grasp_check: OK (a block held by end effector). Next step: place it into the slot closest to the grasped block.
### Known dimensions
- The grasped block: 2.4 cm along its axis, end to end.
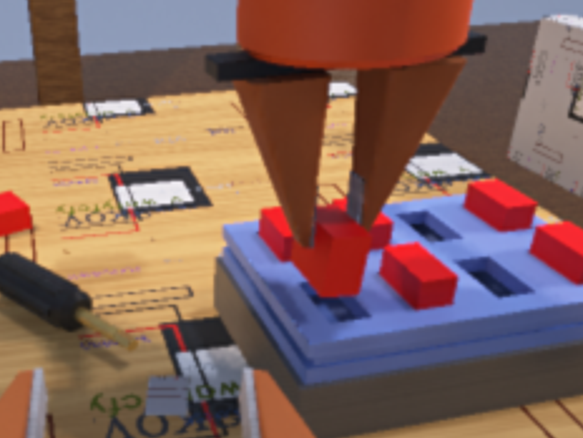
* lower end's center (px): [323, 277]
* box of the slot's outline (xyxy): [297, 277, 372, 323]
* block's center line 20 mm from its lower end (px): [332, 229]
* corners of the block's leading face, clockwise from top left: [289, 261], [325, 259], [359, 295], [321, 297]
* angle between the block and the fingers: 6°
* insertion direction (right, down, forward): [0.04, 0.83, 0.55]
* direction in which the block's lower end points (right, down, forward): [-0.05, 0.85, 0.52]
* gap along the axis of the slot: 10.5 mm
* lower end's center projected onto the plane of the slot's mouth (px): [320, 301]
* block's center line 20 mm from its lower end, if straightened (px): [328, 230]

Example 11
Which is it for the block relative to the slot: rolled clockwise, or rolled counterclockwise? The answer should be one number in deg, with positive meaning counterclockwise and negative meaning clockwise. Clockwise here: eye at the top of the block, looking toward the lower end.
0

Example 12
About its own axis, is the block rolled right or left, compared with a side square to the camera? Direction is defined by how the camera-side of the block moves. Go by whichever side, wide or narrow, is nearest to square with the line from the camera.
right
